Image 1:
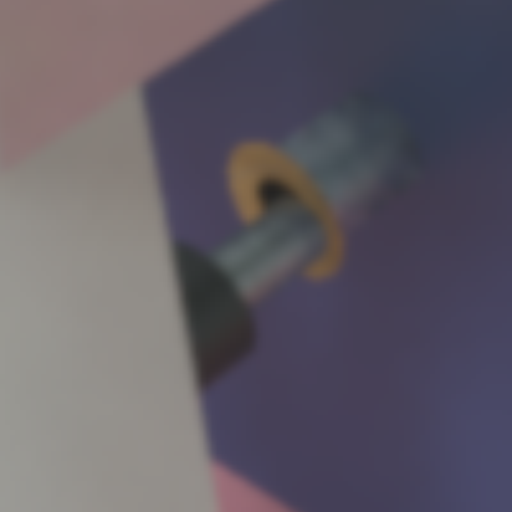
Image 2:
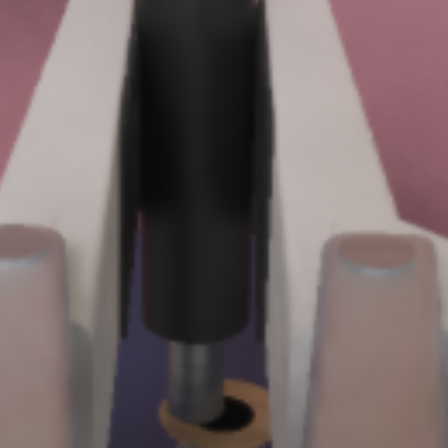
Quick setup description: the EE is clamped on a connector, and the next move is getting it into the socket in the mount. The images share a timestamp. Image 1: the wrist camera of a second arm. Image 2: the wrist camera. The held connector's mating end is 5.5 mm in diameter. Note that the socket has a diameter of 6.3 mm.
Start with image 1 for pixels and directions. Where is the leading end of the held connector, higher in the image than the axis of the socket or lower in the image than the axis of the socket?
lower
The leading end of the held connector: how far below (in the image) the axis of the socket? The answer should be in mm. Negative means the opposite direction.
1.7
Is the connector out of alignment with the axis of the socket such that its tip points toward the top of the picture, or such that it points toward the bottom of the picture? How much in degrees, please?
0.4° up
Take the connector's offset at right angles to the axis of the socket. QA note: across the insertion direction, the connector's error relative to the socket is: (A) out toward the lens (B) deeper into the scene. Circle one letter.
A
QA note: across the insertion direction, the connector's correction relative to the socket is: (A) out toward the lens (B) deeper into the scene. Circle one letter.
B
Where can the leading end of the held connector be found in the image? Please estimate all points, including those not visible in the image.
(307, 222)
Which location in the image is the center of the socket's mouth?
(285, 211)
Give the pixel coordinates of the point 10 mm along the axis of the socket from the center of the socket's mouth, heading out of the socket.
(192, 280)
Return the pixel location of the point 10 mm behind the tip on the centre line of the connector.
(216, 293)
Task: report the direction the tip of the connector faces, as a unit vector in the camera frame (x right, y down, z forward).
[0.65, -0.56, 0.52]
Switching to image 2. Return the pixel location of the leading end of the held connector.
(195, 413)
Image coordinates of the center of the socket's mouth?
(222, 414)
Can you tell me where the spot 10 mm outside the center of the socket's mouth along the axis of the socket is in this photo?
(225, 325)
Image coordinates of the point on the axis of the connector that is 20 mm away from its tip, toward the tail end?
(196, 230)
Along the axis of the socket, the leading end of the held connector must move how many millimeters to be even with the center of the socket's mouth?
0.2 mm
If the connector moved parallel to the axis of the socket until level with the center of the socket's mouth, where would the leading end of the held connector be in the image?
(195, 415)
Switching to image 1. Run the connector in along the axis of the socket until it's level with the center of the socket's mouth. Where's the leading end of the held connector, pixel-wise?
(309, 221)
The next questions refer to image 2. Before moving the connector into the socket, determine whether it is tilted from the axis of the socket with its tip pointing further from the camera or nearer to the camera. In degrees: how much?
0.1° further
